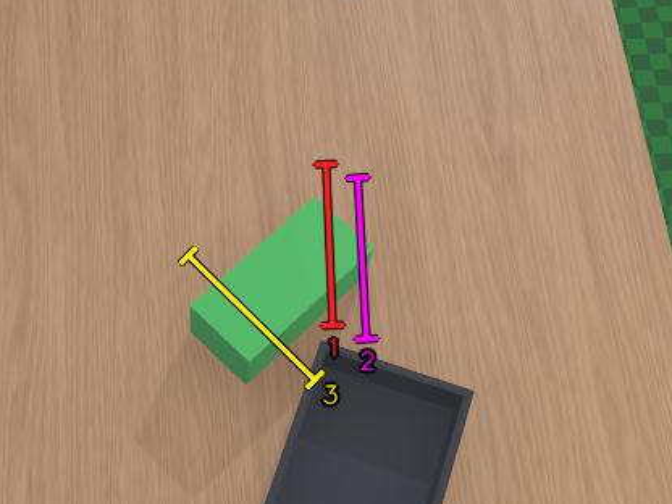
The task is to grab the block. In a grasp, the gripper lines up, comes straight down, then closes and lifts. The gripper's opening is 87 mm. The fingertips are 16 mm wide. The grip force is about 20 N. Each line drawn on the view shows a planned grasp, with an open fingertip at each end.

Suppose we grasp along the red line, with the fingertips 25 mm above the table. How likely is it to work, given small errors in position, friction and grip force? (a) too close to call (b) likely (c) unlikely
c
